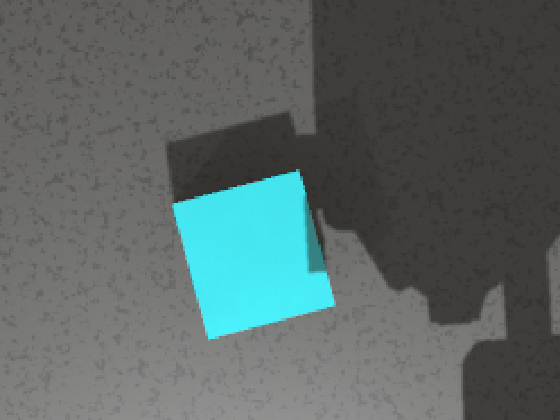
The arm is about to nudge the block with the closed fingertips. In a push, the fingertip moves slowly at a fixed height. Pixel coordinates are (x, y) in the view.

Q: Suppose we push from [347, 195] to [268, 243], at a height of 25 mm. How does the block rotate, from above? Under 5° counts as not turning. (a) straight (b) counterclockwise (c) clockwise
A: a
